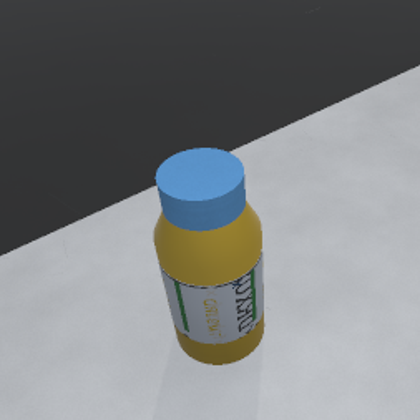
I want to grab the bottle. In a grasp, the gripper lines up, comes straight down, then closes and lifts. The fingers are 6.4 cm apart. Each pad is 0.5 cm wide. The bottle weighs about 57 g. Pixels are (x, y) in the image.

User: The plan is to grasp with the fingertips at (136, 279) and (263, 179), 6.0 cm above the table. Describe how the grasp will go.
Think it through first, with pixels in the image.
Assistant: Way in: clear.
The fingers overlap it by 2.1 cm from their tips.
Width at the pads: 3.3 cm
Once gripped, the pads press on it about 25° from head-on.
Weight: about 57 g
Center of mass: (212, 268), 0.0 cm horizontally from the middle of where it's gripped
The pads can hold that.
Answer: It's held firmly, and lifts cleanly.
